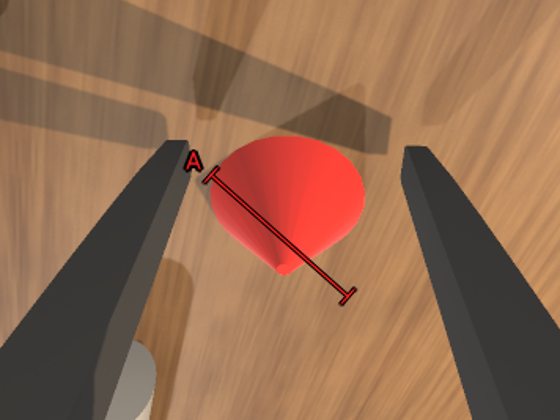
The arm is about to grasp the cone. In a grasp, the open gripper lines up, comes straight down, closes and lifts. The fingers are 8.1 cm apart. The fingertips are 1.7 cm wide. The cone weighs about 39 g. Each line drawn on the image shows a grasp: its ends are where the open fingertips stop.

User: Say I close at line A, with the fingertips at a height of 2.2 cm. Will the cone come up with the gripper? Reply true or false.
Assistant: false
